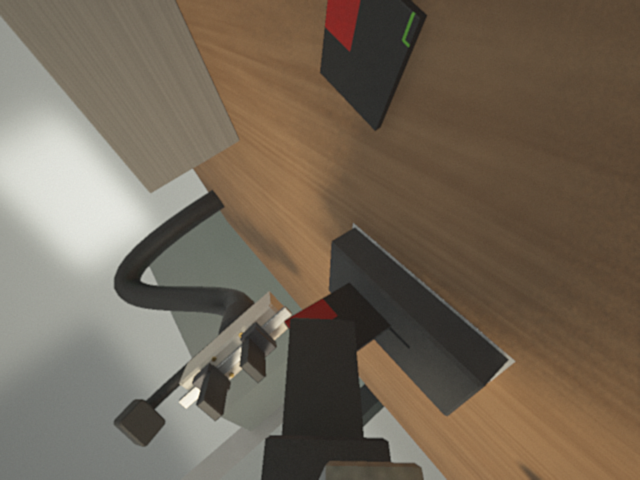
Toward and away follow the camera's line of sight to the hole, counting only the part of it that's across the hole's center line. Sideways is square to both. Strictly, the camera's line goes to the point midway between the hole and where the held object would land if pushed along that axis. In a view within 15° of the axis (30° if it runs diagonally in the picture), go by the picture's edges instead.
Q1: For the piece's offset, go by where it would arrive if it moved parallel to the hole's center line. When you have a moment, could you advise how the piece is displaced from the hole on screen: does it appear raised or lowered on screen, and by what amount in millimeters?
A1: Raised, 11 mm

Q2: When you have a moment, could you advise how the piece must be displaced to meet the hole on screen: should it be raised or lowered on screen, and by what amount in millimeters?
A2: Lowered, 11 mm

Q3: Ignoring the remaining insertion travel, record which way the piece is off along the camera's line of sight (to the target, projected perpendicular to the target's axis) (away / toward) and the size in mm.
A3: Toward, 7 mm

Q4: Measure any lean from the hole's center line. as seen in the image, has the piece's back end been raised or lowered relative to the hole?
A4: it's been raised.

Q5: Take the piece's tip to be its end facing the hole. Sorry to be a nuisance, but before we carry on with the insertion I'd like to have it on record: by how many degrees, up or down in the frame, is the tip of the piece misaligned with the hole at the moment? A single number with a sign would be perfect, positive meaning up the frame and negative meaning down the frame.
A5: -2.8°

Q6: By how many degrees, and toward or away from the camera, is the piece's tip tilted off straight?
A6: 5.1 degrees, away from the camera.

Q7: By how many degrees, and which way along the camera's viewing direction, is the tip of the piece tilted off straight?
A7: 5.1° away from the camera

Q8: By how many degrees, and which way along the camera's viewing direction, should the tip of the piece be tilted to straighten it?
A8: 5.1° toward the camera
